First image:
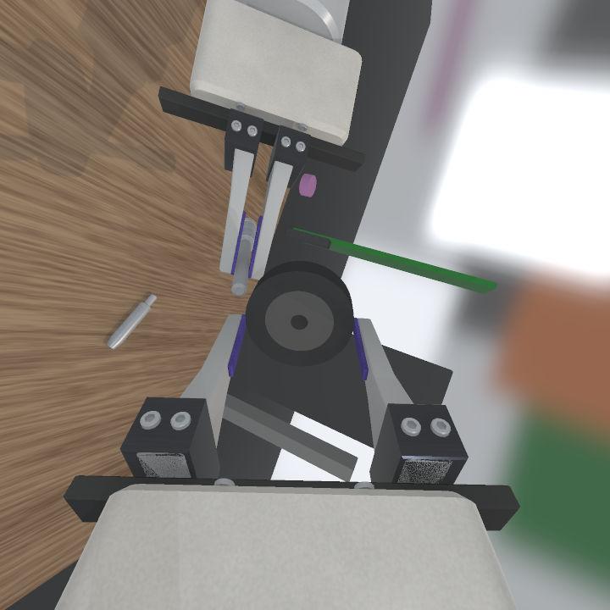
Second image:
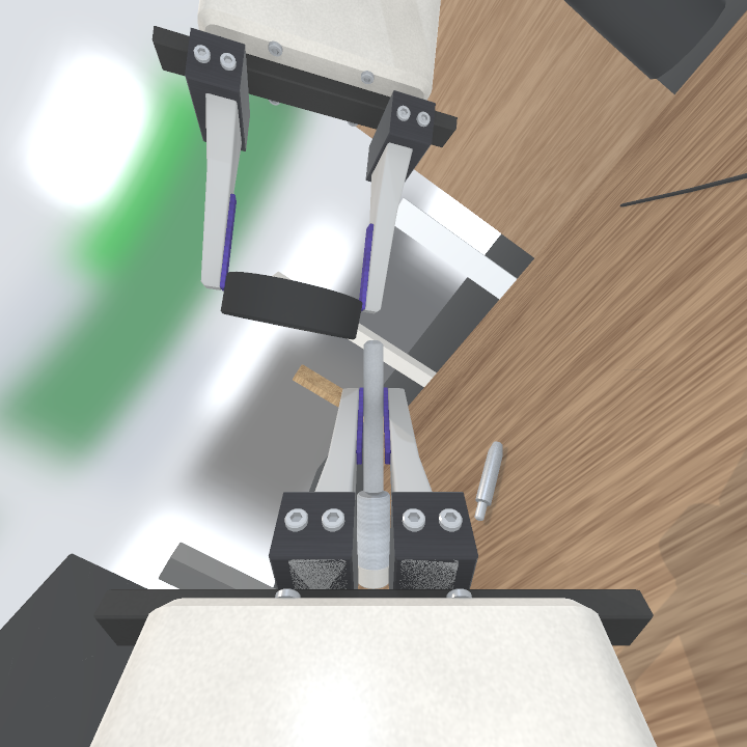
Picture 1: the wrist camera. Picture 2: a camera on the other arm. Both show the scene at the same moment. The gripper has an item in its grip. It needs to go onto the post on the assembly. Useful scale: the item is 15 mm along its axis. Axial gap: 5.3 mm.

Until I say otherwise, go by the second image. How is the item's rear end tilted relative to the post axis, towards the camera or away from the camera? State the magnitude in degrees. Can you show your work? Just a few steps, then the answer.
Leading end at (290, 327)
10 mm back along its center line: (295, 301)
If it were straight, that would be at (290, 301)
The difference has a component of 0.5 px towards the camera
At about 0.55 px/mm, that's 0.5 / 0.55 = 0.9 mm
Its rear end leans asin(0.9 / 10) = 5° that way, so its leading end points away from the camera
Answer: towards, 5°
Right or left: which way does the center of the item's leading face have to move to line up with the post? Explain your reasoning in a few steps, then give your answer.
Leading end at (290, 327), post at (373, 340)
Gap along the axis ≈ 5.3 mm
Pushed straight on, it lands at (290, 340)
Its miss has a component of 83.1 px left
Scale that way ≈ 2.57 px/mm
Offset = 83.1 / 2.57 = 32.3 mm
Answer: right
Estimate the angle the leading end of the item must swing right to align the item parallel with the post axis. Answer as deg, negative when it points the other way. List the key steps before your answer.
Leading end at (290, 327)
10 mm back along its center line: (295, 301)
If it were straight, that would be at (290, 301)
The difference has a component of 4.8 px right
At about 2.61 px/mm, that's 4.8 / 2.61 = 1.8 mm
Its rear end leans asin(1.8 / 10) = 10° that way, so its leading end points left
Answer: 10
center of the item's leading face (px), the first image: (301, 308)
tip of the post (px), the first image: (239, 291)
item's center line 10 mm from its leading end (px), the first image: (300, 317)
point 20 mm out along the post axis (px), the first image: (235, 314)
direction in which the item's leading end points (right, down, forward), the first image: [0.07, -0.45, 0.89]
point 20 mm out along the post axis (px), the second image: (373, 289)
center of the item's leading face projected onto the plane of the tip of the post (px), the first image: (300, 302)
